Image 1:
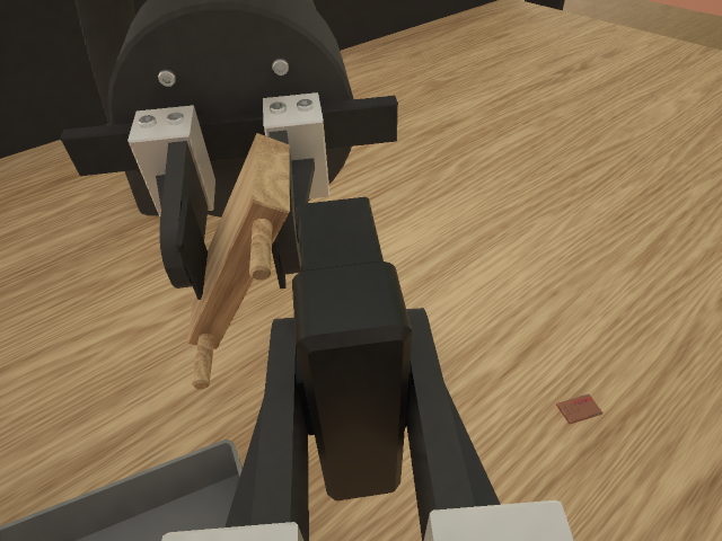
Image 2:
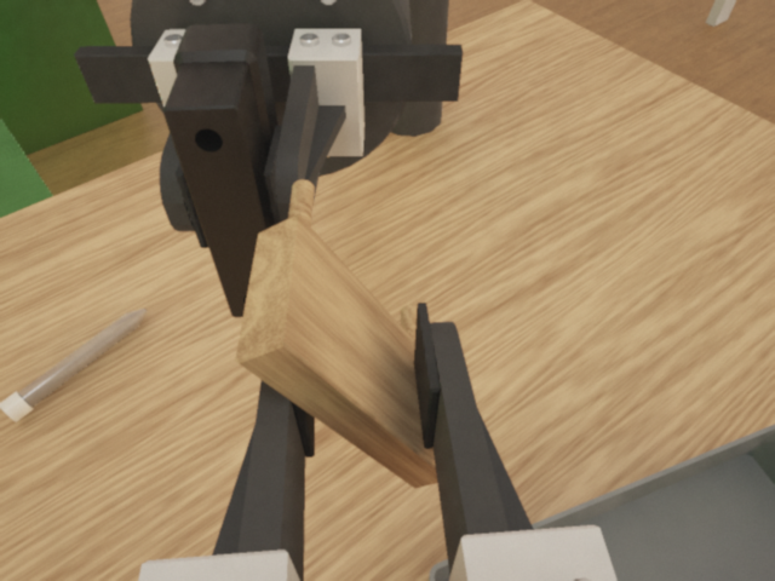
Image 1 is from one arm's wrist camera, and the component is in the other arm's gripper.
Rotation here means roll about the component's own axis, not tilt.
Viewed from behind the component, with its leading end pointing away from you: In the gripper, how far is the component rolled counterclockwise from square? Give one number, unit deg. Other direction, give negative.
29

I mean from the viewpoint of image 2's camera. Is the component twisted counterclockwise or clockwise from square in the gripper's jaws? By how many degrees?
Counterclockwise, 29°

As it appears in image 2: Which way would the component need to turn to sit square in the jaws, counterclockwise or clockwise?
Clockwise

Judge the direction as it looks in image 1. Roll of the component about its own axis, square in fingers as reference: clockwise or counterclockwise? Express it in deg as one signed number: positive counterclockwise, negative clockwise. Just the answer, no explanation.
-29
